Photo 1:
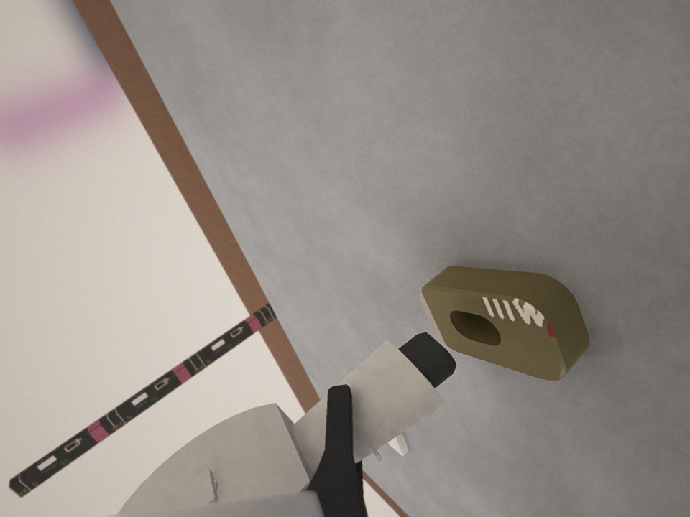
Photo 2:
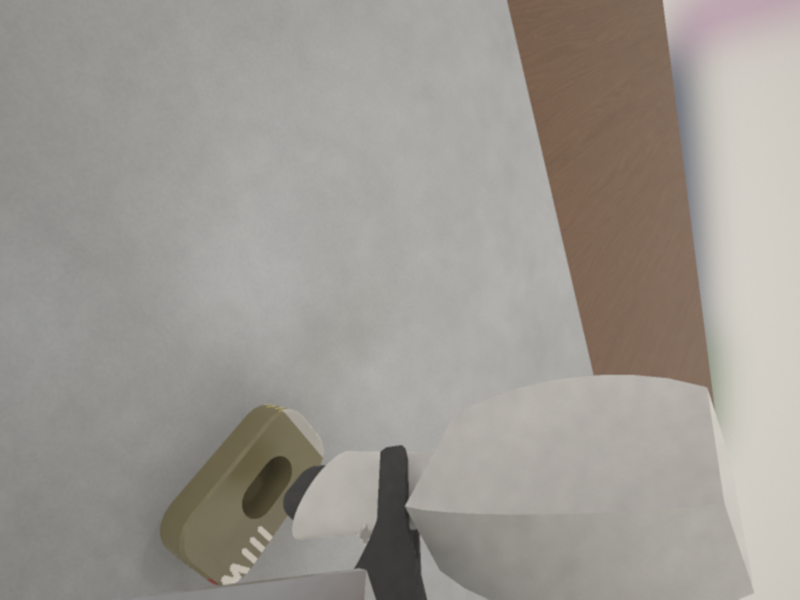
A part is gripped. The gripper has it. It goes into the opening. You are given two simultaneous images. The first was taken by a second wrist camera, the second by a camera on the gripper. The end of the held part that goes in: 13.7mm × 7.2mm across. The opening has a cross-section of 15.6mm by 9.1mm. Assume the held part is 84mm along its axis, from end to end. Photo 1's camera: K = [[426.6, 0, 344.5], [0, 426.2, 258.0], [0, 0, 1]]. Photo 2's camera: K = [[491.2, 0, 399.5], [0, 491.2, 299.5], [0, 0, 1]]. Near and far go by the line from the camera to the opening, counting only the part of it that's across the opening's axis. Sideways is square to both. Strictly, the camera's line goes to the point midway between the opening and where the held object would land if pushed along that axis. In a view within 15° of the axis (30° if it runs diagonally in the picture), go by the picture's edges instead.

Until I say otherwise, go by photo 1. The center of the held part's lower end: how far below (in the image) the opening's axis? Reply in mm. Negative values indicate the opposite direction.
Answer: -1.7

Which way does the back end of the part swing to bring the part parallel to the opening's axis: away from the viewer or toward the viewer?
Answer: toward

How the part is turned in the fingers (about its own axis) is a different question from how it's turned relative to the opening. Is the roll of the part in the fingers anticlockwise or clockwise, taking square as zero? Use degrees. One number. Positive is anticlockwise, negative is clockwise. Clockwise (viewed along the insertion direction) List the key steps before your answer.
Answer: Across its tip, its midline runs from (426, 336) to (455, 362)
Square in the fingers, that would run from (426, 336) to (455, 361)
So it's rolled about 2° clockwise
Final answer: -2

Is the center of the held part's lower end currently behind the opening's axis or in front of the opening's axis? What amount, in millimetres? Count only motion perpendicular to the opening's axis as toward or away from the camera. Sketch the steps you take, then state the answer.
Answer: Photo 1: tip at (440, 348), opening at (474, 327)
Photo 2: tip at (300, 492), opening at (268, 486)
Let g be the gap along the axis, d the offset away from photo 1's camera, and s the offset downward in photo 1
s ≈ -1.7 mm
In photo 1 it looks 9.2 mm out along the axis: 0.86 g + 0.51 d = 9.2
In photo 2 it looks -1.4 mm across the axis (down is positive): -0.94 d + 0.35 s = -1.4
Solving: g = 10.2 mm, d = 0.9 mm
Final answer: behind, 0.9 mm

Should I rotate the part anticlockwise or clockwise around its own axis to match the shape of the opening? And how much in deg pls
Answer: anticlockwise, 14 degrees

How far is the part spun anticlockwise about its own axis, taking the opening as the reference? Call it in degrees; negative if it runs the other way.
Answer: -14
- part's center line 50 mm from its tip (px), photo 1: (265, 485)
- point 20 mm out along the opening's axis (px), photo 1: (418, 379)
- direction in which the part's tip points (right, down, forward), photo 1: [0.81, -0.57, 0.16]
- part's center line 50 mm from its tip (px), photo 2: (500, 485)
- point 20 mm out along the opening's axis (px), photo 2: (322, 508)
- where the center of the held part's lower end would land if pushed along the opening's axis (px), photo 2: (274, 482)
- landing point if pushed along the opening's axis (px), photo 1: (467, 323)
